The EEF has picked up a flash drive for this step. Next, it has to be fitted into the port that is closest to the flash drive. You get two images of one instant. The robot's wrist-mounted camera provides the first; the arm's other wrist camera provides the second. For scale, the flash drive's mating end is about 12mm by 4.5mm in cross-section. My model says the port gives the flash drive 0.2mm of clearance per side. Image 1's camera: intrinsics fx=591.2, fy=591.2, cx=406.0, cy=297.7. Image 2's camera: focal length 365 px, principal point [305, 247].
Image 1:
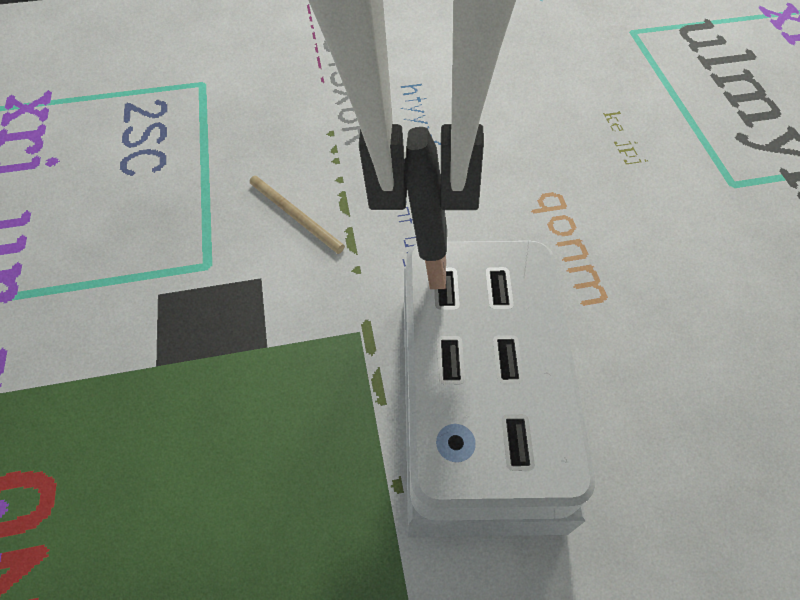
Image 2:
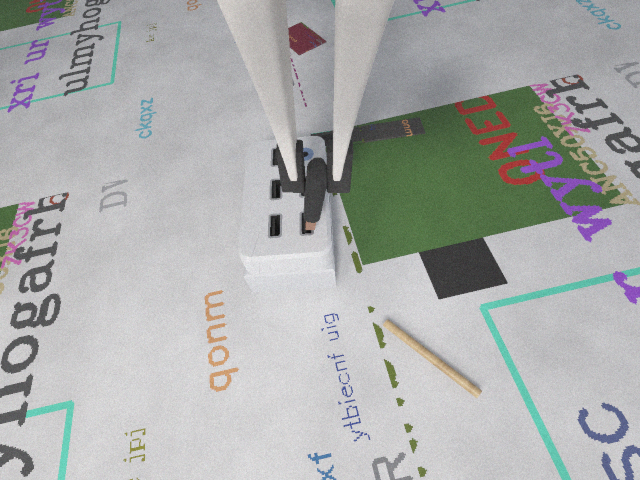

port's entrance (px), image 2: [306, 223]
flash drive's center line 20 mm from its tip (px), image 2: [313, 199]
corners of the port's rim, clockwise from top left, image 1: [437, 270], [453, 270], [455, 306], [438, 306]
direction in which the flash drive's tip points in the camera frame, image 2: [-0.04, 0.33, 0.94]
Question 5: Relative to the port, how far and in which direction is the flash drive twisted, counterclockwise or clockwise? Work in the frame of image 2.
It's twisted 3.9° clockwise.
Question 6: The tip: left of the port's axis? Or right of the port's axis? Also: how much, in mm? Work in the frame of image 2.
2.4 mm right
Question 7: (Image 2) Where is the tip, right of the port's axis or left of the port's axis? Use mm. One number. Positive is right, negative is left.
+2.4
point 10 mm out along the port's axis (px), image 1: [448, 268]
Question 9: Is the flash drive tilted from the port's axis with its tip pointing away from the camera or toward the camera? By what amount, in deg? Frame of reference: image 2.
12.8° away
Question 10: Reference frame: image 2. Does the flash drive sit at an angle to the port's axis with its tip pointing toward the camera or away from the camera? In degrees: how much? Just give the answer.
12.8° away
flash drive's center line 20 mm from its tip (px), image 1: [430, 220]
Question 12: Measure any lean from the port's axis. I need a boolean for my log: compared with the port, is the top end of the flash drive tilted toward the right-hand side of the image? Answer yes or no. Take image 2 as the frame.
yes
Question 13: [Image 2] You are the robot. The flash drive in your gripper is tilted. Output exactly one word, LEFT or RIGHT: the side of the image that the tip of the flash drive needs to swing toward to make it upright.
RIGHT
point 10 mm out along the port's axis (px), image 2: [304, 211]
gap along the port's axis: 5.3 mm
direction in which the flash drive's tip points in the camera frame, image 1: [0.15, 0.68, 0.72]
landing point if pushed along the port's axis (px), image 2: [311, 224]
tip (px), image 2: [310, 218]
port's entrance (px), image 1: [446, 288]
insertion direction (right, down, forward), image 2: [0.11, 0.50, 0.86]
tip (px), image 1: [438, 274]
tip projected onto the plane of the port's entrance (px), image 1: [437, 284]
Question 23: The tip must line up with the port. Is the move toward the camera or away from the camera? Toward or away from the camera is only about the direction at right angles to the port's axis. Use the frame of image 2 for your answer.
away
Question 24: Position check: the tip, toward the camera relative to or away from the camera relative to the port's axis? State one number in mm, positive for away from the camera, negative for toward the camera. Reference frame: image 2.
-1.5
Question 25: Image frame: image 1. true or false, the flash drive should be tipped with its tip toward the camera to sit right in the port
false
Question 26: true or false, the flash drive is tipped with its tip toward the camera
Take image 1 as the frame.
true
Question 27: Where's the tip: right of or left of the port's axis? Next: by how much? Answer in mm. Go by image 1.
2.7 mm left
